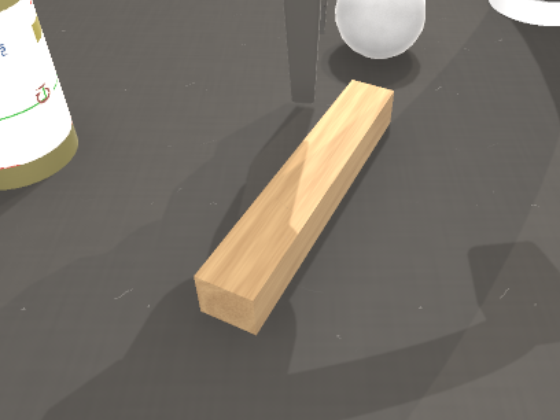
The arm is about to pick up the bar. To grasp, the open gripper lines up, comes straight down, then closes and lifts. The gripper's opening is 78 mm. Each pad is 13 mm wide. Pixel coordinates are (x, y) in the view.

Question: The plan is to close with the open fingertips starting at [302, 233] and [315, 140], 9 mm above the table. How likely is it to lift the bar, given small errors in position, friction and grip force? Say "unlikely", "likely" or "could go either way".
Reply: unlikely
